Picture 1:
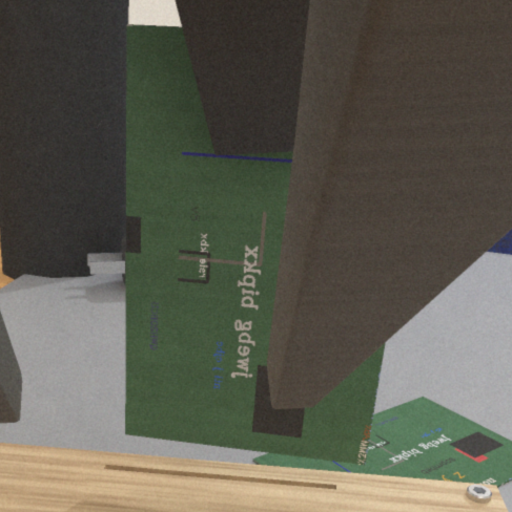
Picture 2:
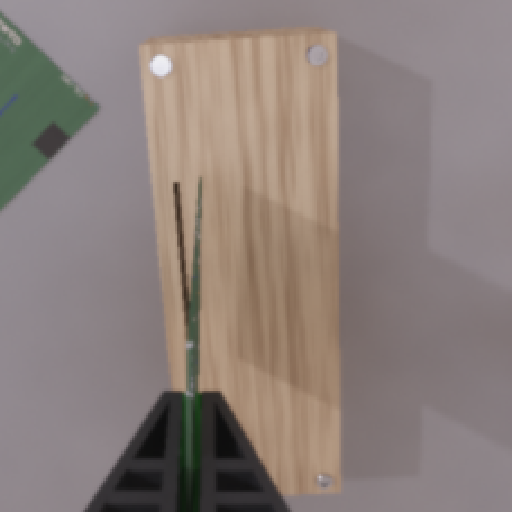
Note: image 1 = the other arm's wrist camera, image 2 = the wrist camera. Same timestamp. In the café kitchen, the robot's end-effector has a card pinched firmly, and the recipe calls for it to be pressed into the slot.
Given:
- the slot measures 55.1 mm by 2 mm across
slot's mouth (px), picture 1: (219, 476)
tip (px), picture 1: (242, 449)
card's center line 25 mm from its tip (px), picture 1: (250, 347)
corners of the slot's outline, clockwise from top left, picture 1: (107, 464), (334, 484), (334, 489), (105, 469)
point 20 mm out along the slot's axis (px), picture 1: (224, 402)
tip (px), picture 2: (199, 271)
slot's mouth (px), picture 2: (183, 271)
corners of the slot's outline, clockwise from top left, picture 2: (172, 183), (179, 183), (193, 353), (187, 353)
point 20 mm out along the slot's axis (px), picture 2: (180, 302)
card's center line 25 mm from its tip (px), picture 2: (197, 313)
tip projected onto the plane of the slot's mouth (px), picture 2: (199, 255)
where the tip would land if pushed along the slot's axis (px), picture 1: (239, 491)
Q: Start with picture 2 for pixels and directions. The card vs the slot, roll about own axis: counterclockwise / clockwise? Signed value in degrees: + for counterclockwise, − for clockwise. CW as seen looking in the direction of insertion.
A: -5
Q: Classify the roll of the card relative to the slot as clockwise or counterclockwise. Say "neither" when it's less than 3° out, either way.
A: clockwise
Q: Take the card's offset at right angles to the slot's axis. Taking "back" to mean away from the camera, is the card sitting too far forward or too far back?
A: too far forward
